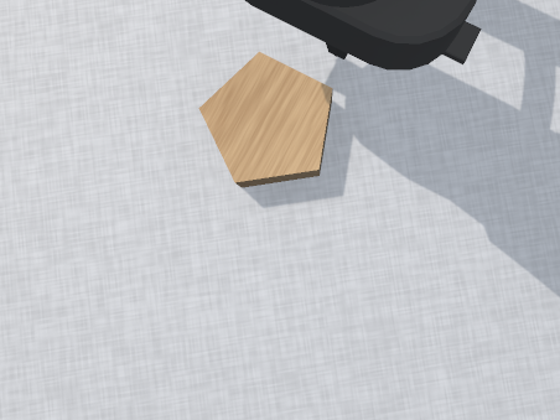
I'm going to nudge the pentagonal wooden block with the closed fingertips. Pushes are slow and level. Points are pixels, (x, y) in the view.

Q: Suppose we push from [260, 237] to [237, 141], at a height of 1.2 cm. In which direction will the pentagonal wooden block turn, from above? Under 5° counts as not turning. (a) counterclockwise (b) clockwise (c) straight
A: b

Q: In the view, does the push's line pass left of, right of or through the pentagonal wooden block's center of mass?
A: Left of it

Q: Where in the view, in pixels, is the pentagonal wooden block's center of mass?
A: [271, 124]

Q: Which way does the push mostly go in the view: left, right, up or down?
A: up
